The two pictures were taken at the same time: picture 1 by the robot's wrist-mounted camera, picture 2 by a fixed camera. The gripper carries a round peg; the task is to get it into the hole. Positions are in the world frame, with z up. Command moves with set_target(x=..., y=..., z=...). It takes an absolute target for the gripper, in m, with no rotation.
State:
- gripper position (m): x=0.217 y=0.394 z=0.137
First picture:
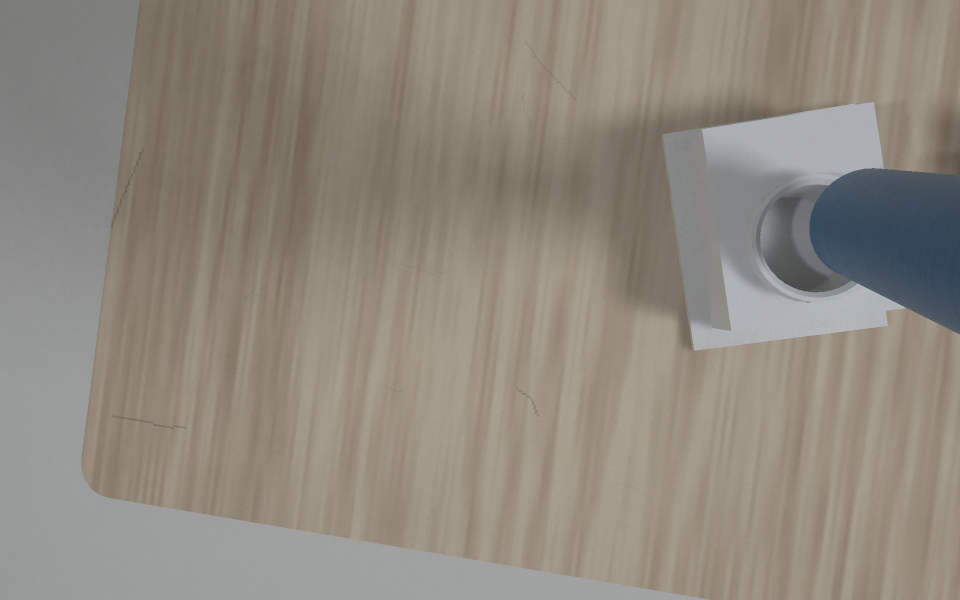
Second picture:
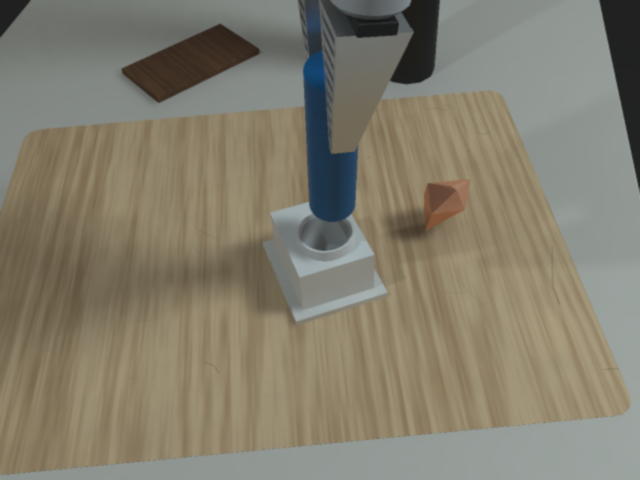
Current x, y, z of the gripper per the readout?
x=0.217 y=0.394 z=0.137
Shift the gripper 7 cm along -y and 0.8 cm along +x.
set_target(x=0.225, y=0.324, z=0.137)
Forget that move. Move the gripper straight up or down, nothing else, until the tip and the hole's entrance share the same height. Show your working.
Now at x=0.217 y=0.394 z=0.137
Move by x=0.000 y=0.000 z=-0.022
x: 0.217 + 0.000 = 0.217
y: 0.394 + 0.000 = 0.394
z: 0.137 - 0.022 = 0.115
Final answer: set_target(x=0.217, y=0.394, z=0.115)
